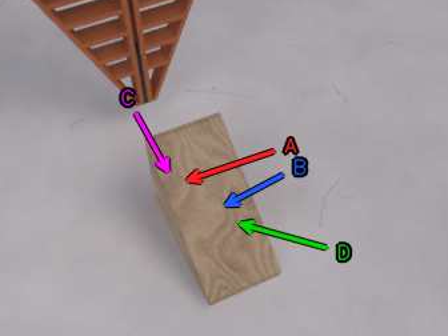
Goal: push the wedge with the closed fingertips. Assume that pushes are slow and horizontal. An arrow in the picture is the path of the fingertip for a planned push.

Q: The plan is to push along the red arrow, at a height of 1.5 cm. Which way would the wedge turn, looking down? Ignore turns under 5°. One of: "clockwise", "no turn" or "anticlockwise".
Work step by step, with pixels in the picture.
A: The push goes from [273, 151] to [188, 179].
In the picture, it goes mostly left.
The center of mass is at [206, 204]. Projected to the push's height, it's at [206, 198].
The push's line passes above the center of mass.
Pushing left, above the center of mass, turns it counterclockwise.
Answer: anticlockwise
